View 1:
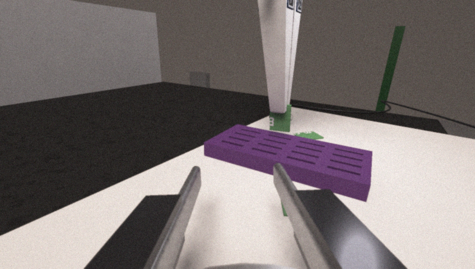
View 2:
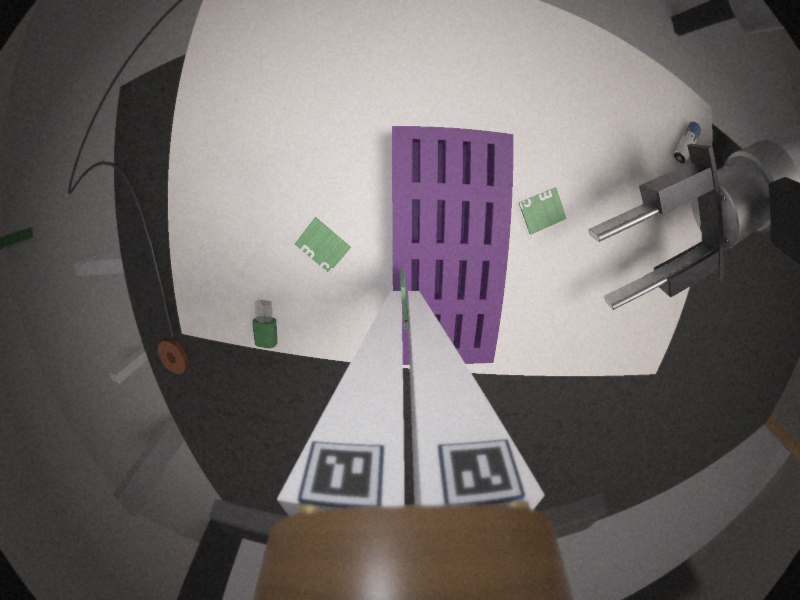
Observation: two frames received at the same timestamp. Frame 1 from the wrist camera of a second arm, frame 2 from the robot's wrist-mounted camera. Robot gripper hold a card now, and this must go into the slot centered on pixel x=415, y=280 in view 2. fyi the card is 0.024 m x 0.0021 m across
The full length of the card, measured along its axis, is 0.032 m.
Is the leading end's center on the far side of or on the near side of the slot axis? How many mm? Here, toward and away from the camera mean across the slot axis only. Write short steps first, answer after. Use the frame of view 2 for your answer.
View 2: leading end at (403, 286), slot at (415, 280)
View 1: leading end at (279, 130), slot at (279, 136)
Let g be the gap along the axis, d the offset away from view 2's camera, and s the offset to the right in view 2
s ≈ -7.4 mm
In view 2 it looks 2.9 mm out along the axis: 0.3 g + 0.95 d + 0.06 s = 2.9
In view 1 it looks 7.1 mm out along the axis: 0.93 g + 0.07 d - 0.35 s = 7.1
Solving: g = 4.7 mm, d = 2.0 mm
=> far side, 2.0 mm
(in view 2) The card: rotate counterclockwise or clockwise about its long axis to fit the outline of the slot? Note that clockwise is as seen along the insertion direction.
clockwise
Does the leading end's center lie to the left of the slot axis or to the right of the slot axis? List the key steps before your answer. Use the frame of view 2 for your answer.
Leading end at (403, 286), slot at (415, 280)
Gap along the axis ≈ 4.7 mm
Pushed straight in, it lands at (403, 284)
Its miss has a component of 11.6 px left
Scale that way ≈ 1.58 px/mm
Offset = 11.6 / 1.58 = 7.3 mm
=> left
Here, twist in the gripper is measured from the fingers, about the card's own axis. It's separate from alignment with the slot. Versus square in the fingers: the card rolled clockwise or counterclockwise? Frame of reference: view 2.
counterclockwise
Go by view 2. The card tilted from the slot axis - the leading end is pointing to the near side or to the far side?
near side
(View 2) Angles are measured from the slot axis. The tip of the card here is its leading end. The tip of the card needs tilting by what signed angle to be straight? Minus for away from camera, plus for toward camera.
-3°
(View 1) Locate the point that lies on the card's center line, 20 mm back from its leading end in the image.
(280, 114)
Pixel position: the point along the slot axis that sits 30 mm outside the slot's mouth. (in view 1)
(281, 111)
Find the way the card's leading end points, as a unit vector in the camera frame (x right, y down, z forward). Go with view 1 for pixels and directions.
[0.02, 0.94, 0.33]
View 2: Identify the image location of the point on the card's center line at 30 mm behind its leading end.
(404, 307)
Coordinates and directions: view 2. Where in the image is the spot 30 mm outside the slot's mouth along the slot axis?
(417, 296)
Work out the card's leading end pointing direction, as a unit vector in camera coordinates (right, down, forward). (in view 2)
[0.00, -0.40, 0.92]
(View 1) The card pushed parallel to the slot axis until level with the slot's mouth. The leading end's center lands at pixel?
(279, 134)
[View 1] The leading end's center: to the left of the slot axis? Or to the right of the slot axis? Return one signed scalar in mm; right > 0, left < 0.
-0.5
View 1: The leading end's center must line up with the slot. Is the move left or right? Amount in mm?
right, 0.5 mm
